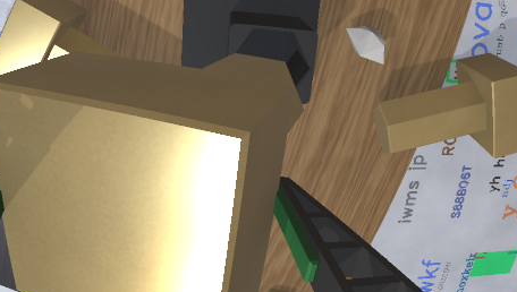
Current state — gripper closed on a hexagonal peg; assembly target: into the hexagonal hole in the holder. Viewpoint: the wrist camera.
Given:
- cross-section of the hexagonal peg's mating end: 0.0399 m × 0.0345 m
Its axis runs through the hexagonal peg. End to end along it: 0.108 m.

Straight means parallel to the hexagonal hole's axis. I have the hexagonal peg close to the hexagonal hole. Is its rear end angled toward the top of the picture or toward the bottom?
Top
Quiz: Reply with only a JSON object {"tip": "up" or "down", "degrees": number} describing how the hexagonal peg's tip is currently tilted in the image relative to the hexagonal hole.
{"tip": "down", "degrees": 2}
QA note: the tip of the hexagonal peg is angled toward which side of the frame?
Right
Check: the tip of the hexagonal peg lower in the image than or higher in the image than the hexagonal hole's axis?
higher
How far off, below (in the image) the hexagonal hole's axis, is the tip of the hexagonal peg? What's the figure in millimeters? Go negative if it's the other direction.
-1.4
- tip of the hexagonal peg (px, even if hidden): [255, 99]
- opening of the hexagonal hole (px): [271, 64]
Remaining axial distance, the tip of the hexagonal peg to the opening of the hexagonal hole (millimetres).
Unclear from nearly end-on: roughly 61 to 86 mm. A look from the side would help.
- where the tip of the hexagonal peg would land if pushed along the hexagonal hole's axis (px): [248, 60]
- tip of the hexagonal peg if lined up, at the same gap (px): [286, 104]
